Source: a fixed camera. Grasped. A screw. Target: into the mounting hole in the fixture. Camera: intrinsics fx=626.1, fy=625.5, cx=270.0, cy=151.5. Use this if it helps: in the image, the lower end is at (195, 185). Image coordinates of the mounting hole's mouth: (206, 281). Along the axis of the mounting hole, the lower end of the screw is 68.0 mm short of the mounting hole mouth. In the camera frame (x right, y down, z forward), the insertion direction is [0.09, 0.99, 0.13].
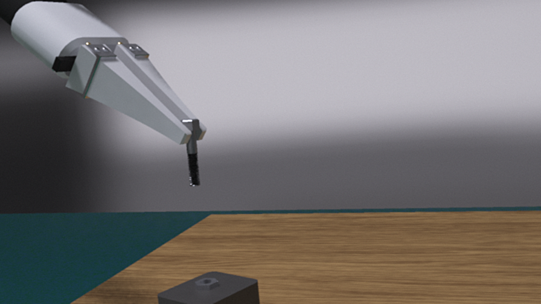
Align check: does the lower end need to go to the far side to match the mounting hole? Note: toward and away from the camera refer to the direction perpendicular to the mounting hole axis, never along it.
No
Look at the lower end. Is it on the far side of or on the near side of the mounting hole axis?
Far side
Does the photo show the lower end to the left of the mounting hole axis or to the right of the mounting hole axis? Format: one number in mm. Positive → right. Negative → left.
-1
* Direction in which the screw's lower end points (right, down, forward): [0.07, 0.99, 0.13]
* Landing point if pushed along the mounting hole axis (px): (204, 274)
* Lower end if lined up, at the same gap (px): (196, 189)
